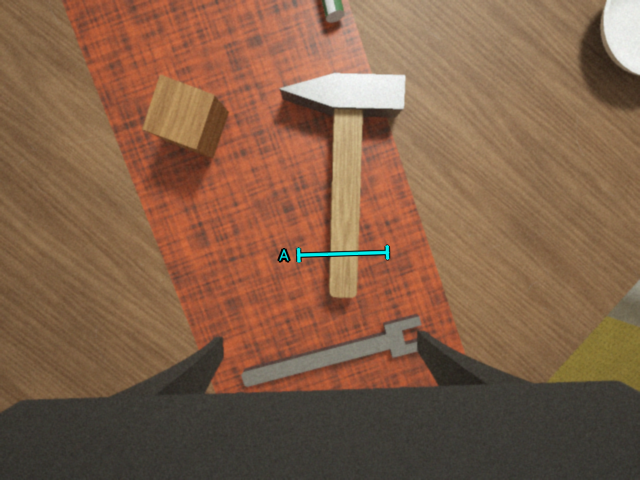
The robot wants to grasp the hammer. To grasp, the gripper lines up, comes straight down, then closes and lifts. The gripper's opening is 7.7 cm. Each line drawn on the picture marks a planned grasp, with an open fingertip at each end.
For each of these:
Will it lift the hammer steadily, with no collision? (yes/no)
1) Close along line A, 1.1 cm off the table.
no
